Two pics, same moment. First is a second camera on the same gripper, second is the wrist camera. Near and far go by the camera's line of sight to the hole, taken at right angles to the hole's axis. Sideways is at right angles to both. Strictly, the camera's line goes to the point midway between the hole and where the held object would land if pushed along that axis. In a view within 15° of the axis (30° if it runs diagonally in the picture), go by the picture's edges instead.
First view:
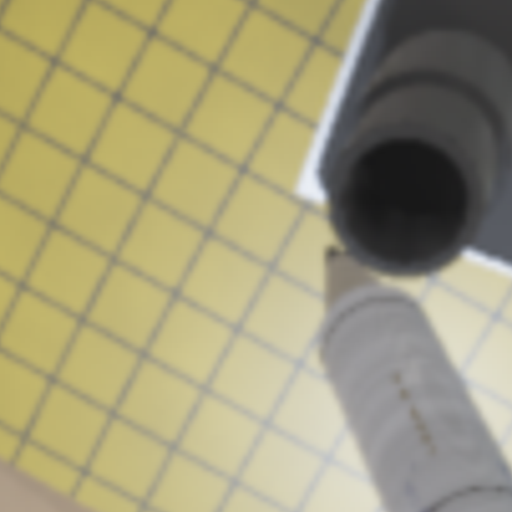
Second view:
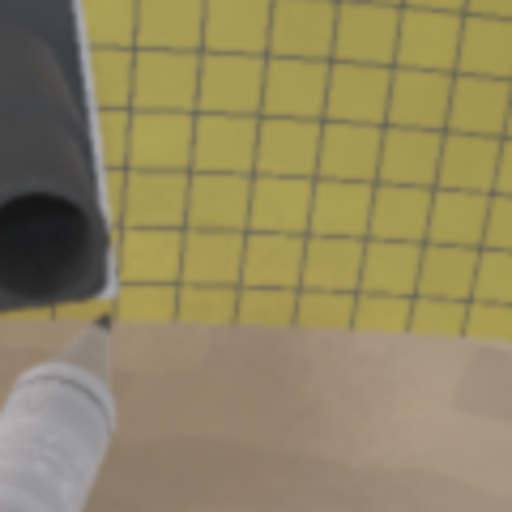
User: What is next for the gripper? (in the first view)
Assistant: Tilt the held pen's back end 18° left and 10° up in the image, pivoting on its leading end. Move the held pen 5.4 mm right. Then slide it straight in.
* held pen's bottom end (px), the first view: (330, 249)
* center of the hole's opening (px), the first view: (404, 201)
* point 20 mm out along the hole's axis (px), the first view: (386, 244)
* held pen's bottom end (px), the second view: (106, 316)
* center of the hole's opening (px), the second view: (37, 246)
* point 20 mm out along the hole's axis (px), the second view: (57, 318)
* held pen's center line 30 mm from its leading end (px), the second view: (43, 453)
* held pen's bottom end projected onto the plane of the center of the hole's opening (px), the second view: (77, 230)
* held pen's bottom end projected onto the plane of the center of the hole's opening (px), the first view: (358, 197)

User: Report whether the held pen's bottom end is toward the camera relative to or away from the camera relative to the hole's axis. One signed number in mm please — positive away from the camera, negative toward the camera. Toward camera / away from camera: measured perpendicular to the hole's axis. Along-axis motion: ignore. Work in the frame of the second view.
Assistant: -0.7

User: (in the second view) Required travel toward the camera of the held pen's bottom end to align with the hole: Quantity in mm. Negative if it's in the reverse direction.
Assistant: -0.7
